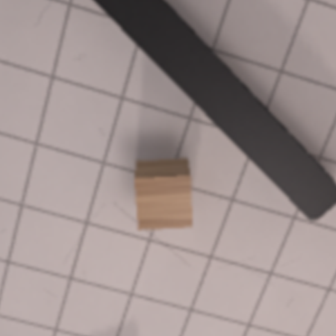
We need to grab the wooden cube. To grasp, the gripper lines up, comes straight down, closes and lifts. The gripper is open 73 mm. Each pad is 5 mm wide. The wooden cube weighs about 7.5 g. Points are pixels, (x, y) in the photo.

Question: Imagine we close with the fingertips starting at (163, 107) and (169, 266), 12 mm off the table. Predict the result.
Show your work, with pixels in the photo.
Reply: Way in: clear.
The fingers overlap it by 11 mm from their tips.
Width at the pads: 22 mm
Once gripped, the pads press on it head-on.
Weight: about 7.5 g
Center of mass: (163, 193), 1 mm horizontally from the middle of where it's gripped
The pads can hold that.
Answer: It's held firmly, and lifts cleanly.
